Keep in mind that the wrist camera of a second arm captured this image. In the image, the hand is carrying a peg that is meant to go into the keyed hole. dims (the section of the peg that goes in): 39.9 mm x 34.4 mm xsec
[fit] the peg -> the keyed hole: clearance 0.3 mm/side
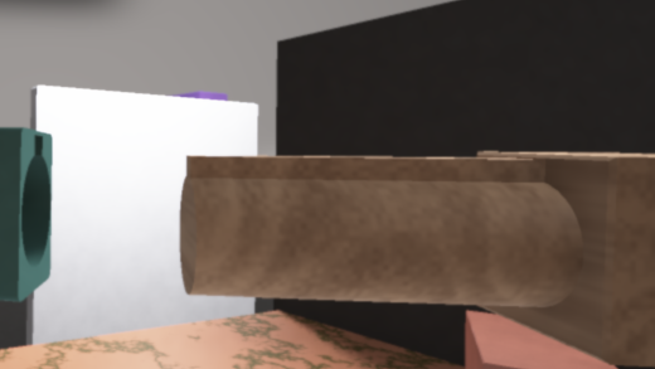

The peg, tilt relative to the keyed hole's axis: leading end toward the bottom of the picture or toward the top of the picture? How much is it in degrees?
Down, 1°

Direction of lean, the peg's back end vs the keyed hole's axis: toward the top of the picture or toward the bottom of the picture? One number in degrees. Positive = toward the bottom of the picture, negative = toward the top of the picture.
-1

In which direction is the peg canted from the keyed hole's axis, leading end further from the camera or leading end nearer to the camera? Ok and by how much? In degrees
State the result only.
Nearer, 8°

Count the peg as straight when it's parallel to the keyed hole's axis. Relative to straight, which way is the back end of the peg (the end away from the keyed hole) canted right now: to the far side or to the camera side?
Far side

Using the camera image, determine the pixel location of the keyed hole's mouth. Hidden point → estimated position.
(37, 209)

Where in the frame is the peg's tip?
(187, 233)

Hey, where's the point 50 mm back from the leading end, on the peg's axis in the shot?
(368, 238)

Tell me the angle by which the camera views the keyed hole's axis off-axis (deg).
75°

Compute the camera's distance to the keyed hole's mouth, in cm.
17.3 cm

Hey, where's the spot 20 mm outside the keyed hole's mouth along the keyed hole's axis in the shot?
(101, 212)

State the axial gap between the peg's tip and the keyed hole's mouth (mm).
44.8 mm

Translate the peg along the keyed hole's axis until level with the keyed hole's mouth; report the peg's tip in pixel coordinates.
(37, 226)

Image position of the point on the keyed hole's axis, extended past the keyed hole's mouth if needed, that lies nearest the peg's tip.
(187, 215)

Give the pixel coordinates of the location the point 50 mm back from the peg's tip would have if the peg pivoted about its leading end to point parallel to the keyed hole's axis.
(379, 242)
